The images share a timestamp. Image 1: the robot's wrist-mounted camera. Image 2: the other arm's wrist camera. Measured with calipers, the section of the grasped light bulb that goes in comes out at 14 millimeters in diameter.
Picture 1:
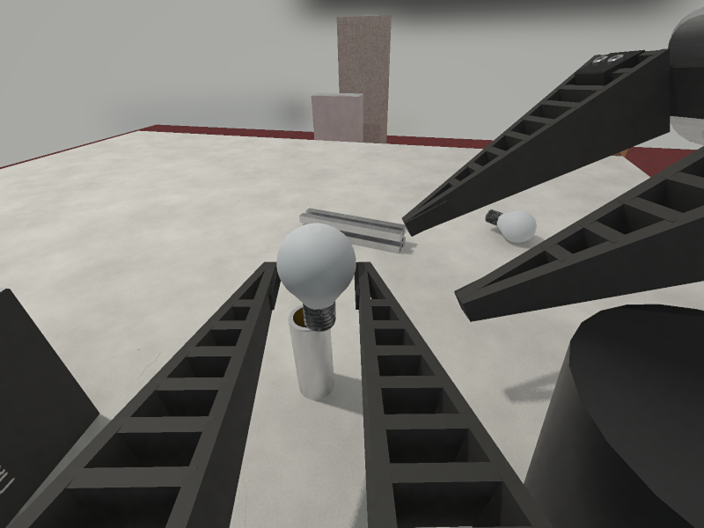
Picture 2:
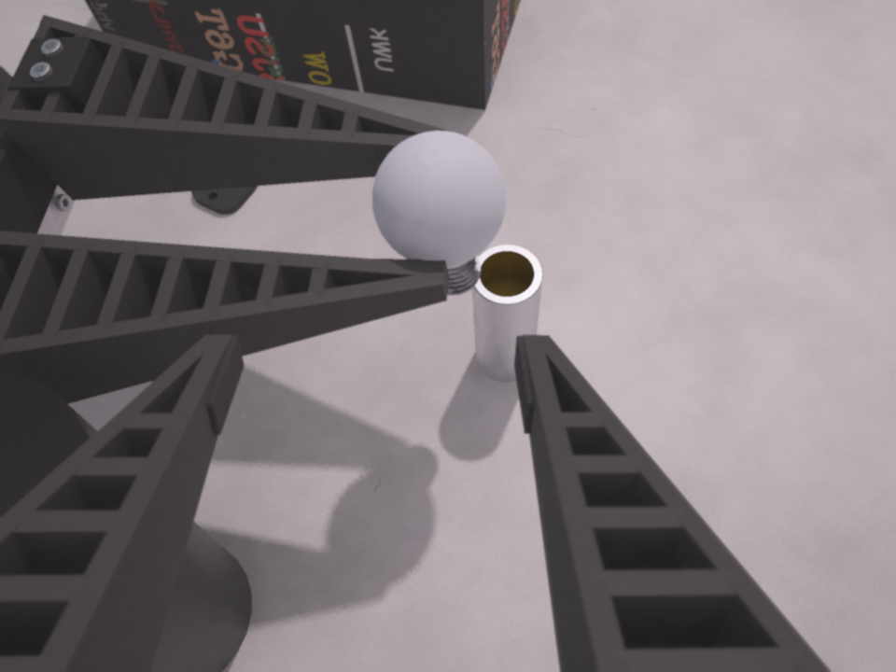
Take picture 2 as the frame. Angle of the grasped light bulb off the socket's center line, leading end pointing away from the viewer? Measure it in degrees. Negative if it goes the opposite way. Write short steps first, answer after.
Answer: If it were straight, the grasped light bulb would be seen about 33° from end-on
It's seen about 32° from end-on
Its top leans 33 - 32 = 1° toward the viewer, so its leading end points away from the viewer
=> 1
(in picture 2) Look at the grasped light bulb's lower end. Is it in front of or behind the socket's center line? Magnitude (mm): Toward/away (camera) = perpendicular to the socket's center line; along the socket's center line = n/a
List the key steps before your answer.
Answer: Picture 2: leading end at (455, 274), socket at (506, 273)
Picture 1: leading end at (320, 320), socket at (308, 316)
Let g be the gap along the axis, d the offset away from picture 2's camera, and s the offset to the right in picture 2
s ≈ -14.0 mm
In picture 2 it looks -0.4 mm out along the axis: 0.54 g + 0.84 d + 0.06 s = -0.4
In picture 1 it looks -2.7 mm out along the axis: 0.75 g + 0.04 d + 0.66 s = -2.7
Solving: g = 9.0 mm, d = -5.3 mm
=> 5.3 mm in front
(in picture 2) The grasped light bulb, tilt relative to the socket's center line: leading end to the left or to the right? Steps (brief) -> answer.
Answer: Leading end at (455, 274)
30 mm back along its center line: (440, 204)
If it were straight, that would be at (448, 201)
The difference has a component of 7.9 px to the left
At about 4.42 px/mm, that's 7.9 / 4.42 = 1.8 mm
Its top leans asin(1.8 / 30) = 3° that way, so its leading end points to the right
=> right
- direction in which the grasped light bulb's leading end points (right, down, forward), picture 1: [-0.02, 0.80, 0.60]
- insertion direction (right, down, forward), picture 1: [0.02, 0.84, 0.55]
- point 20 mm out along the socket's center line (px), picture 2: (507, 230)
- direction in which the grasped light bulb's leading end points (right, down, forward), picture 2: [0.12, 0.44, 0.89]
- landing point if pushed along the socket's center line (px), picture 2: (456, 292)
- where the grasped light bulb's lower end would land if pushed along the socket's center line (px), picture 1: (321, 336)
